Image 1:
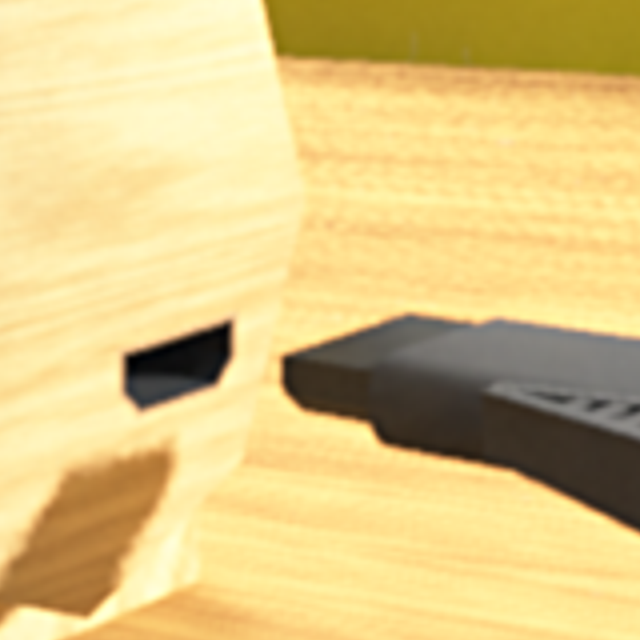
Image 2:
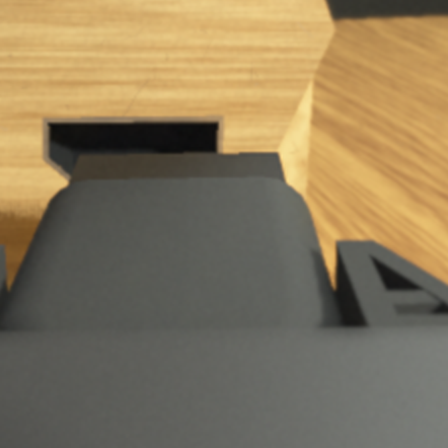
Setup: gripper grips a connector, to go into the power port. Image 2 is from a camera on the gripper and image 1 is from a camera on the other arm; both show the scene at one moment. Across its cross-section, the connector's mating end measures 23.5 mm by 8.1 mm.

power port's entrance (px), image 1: (179, 366)
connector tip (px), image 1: (344, 364)
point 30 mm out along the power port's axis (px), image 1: (382, 404)
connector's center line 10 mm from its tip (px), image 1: (408, 375)
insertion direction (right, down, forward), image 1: [-0.73, -0.19, 0.66]
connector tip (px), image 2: (179, 185)
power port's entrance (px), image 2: (133, 150)
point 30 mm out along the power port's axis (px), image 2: (152, 235)
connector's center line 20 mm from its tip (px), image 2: (175, 247)
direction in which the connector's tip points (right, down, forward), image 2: [0.03, -0.21, 0.98]
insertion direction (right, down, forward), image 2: [-0.10, -0.25, 0.96]
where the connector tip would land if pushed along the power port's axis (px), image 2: (162, 130)
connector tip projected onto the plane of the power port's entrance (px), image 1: (198, 339)
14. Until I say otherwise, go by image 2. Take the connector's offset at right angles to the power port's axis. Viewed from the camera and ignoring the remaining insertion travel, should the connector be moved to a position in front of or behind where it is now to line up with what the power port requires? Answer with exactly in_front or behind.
behind
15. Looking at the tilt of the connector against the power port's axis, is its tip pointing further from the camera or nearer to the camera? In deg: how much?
4.5° further
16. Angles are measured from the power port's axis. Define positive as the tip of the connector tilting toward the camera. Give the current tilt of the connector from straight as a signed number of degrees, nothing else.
-4.5
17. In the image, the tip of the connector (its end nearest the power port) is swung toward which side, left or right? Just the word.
right
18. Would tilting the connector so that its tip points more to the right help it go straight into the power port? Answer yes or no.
no
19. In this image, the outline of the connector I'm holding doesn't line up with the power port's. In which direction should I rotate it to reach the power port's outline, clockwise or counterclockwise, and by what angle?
Clockwise, 2.8°.
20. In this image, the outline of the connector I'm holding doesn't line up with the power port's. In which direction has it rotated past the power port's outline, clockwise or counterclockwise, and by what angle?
Counterclockwise, 2.8°.
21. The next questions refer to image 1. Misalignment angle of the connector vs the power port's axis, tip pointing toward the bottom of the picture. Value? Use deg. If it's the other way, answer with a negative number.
0.1
